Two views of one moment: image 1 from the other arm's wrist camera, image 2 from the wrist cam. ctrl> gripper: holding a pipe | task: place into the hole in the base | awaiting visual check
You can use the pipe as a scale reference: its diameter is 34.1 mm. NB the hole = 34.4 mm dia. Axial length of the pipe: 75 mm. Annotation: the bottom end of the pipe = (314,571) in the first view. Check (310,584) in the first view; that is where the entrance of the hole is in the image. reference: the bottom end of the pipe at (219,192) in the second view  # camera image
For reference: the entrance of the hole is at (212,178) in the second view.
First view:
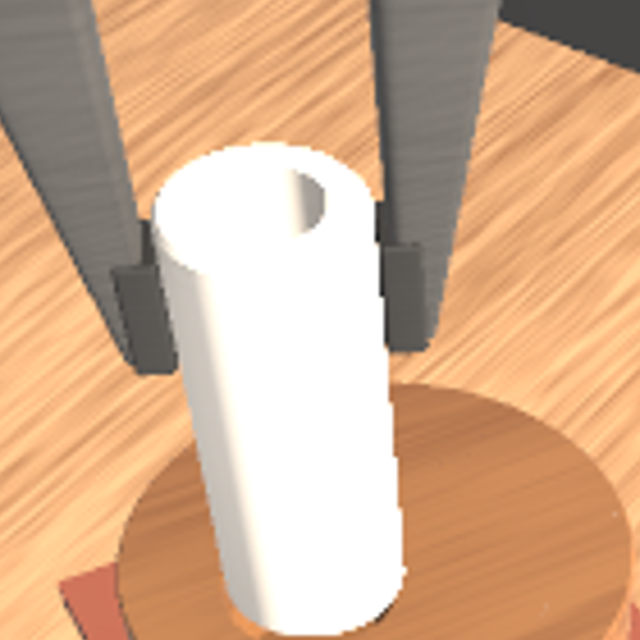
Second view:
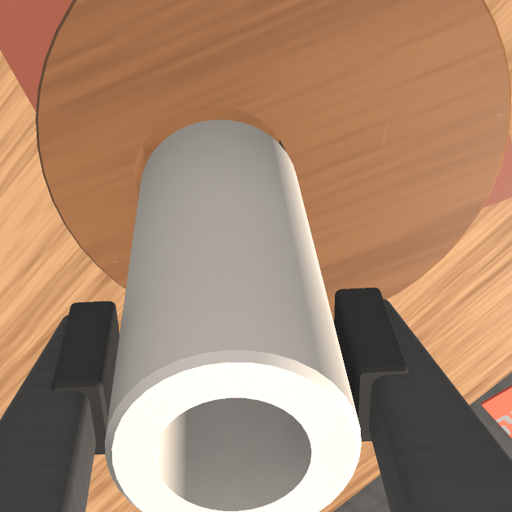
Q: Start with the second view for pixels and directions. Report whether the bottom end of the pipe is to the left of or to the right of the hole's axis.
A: Right
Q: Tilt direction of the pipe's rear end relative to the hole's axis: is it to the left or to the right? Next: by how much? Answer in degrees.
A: 0 degrees
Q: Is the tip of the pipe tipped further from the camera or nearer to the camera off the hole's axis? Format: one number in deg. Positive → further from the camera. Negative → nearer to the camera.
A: 0
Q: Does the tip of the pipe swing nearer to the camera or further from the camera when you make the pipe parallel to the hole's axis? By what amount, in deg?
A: 0 degrees
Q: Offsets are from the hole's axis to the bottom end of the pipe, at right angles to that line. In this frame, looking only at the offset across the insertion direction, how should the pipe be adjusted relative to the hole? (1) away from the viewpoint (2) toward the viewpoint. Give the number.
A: 2
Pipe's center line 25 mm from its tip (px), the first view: (299,466)
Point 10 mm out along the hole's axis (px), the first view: (303,544)
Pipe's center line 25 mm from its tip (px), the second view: (222,254)
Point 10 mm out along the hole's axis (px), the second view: (213,200)
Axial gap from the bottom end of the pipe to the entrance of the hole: 4.4 mm
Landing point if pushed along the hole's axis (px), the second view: (218,183)
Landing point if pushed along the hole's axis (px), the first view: (317,588)
